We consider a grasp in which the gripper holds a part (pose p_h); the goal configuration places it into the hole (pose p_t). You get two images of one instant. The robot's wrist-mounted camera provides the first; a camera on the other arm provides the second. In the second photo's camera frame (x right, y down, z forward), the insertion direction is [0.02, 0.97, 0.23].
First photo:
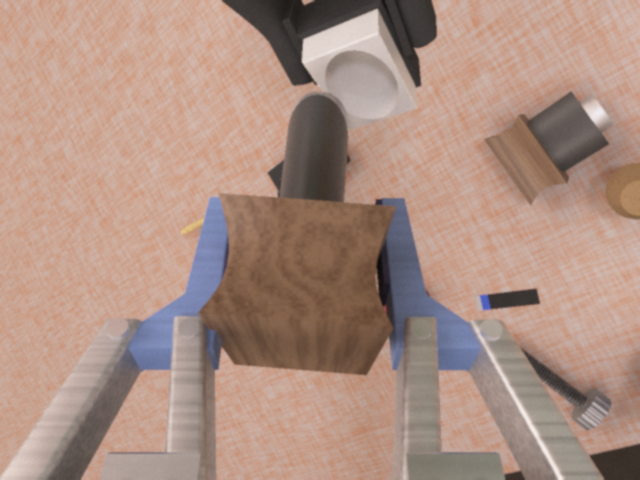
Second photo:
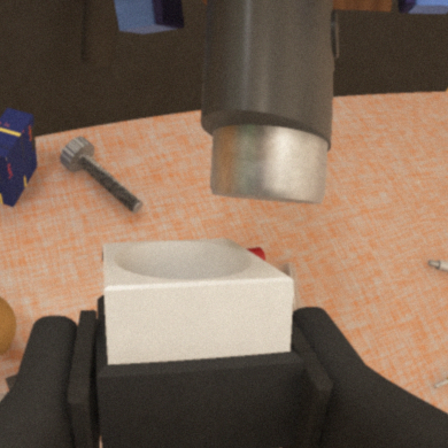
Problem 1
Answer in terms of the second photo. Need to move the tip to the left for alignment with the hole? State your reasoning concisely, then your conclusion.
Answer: Tip at (268, 198), hole at (181, 256)
Gap along the axis ≈ 8.5 mm
Pushed straight in, it lands at (267, 256)
Its miss has a component of 86.1 px to the right
Scale that way ≈ 6.78 px/mm
Offset = 86.1 / 6.78 = 12.7 mm
Answer: Yes

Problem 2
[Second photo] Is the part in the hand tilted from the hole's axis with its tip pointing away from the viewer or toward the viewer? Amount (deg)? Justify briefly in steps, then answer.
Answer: Tip at (268, 198)
20 mm back along its center line: (274, 66)
If it were straight, that would be at (266, 62)
The difference has a component of 2.8 px away from the viewer
At about 1.36 px/mm, that's 2.8 / 1.36 = 2.1 mm
Its rear end leans asin(2.1 / 20) = 6° that way, so its tip points toward the viewer
Answer: 6° toward

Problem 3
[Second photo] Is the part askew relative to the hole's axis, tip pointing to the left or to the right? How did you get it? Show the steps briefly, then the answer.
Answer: Tip at (268, 198)
20 mm back along its center line: (274, 66)
If it were straight, that would be at (266, 62)
The difference has a component of 9.9 px to the right
At about 6.79 px/mm, that's 9.9 / 6.79 = 1.5 mm
Its rear end leans asin(1.5 / 20) = 4° that way, so its tip points to the left
Answer: Left

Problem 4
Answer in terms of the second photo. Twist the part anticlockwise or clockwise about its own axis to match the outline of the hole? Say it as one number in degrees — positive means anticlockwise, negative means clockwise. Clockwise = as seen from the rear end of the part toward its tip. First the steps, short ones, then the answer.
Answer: Across its tip, its midline runs from (217, 195) to (320, 203)
Matched to the hole, that would run from (216, 194) to (316, 203)
So it's rolled about 29° clockwise
Answer: 29

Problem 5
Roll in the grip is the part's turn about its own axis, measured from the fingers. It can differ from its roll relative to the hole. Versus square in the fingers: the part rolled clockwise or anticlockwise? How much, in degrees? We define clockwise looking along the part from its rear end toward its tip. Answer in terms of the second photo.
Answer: 0°
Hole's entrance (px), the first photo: (362, 87)
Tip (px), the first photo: (319, 117)
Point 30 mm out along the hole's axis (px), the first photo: (363, 169)
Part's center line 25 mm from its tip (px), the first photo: (312, 193)
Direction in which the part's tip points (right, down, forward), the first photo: [0.08, -0.91, 0.40]
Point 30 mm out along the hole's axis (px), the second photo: (177, 51)
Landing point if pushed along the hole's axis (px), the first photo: (320, 96)
